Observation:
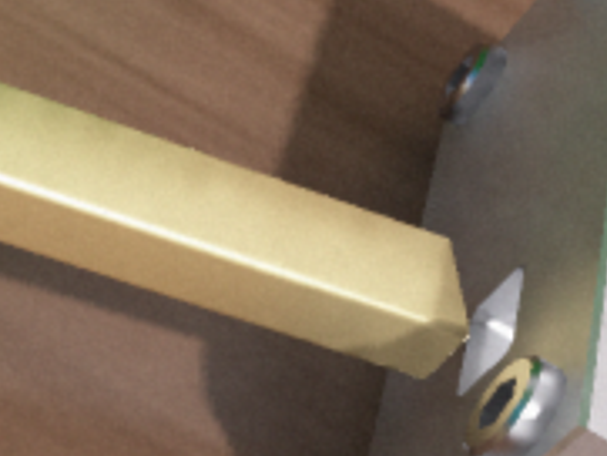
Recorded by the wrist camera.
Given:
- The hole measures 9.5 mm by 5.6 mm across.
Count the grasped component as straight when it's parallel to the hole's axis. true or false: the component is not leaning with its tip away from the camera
false
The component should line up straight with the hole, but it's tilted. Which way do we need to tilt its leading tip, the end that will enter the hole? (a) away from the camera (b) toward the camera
b
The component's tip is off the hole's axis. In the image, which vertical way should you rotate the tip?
Down
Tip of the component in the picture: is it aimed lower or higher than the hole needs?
higher
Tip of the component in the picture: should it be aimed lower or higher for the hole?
lower
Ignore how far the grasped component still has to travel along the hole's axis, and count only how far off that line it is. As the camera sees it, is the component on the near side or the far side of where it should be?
the far side
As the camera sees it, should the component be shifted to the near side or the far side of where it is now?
the near side
